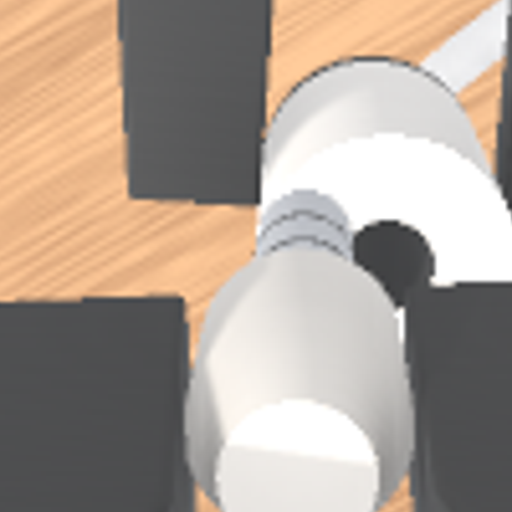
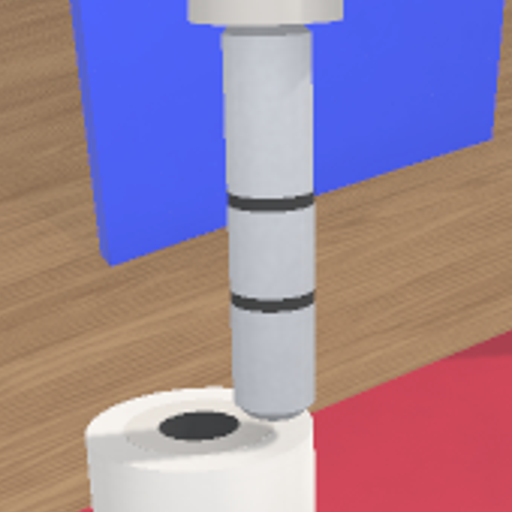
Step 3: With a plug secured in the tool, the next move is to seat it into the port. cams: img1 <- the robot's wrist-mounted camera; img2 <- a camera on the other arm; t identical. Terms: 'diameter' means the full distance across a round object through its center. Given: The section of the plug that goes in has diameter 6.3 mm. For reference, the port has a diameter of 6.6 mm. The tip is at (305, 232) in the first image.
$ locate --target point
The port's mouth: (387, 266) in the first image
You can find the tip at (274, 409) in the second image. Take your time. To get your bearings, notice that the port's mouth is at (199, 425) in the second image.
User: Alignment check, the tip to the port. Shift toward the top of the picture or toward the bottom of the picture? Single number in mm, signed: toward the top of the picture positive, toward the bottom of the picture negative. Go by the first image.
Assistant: -2.9
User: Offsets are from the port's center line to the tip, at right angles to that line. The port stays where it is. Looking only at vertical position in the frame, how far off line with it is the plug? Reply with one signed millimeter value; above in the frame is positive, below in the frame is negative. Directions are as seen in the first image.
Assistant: +2.9 mm
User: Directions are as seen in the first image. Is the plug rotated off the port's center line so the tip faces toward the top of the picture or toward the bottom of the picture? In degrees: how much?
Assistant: 2° down
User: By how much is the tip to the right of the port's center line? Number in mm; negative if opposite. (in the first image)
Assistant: -5.7
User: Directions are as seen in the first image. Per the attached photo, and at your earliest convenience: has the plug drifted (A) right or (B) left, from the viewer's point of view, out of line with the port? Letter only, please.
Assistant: B
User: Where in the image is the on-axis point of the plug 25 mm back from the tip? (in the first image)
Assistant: (302, 324)
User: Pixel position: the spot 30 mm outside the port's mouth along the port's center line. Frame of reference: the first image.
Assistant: (411, 408)
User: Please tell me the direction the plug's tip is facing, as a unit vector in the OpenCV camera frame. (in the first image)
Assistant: [0.01, -0.20, 0.98]
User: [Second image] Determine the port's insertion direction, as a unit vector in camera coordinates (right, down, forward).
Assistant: [0.05, 0.91, 0.41]
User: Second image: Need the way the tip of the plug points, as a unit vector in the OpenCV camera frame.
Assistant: [0.04, 0.90, 0.44]
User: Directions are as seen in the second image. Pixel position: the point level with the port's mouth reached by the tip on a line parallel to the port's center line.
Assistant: (275, 433)
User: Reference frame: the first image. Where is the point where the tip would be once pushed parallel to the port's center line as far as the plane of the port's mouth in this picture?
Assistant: (304, 225)
